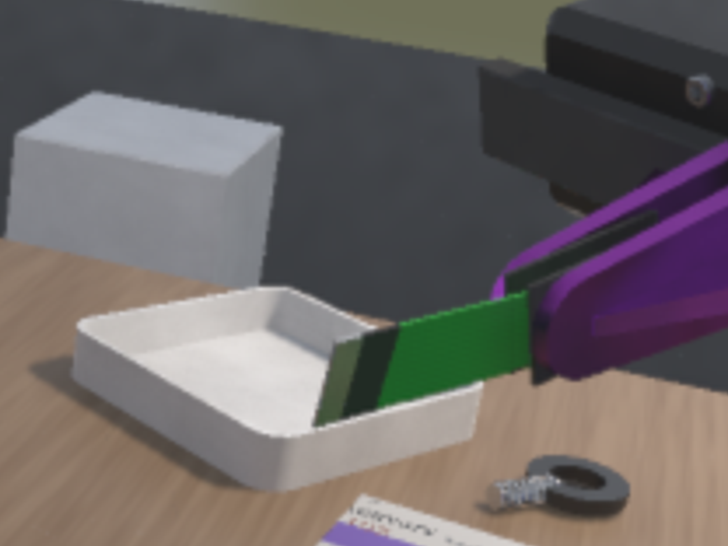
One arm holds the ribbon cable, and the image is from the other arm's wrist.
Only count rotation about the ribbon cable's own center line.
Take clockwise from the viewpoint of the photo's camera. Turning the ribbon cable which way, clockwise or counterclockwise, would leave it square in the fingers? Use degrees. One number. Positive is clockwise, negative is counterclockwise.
-16
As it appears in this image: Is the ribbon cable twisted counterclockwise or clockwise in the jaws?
Clockwise
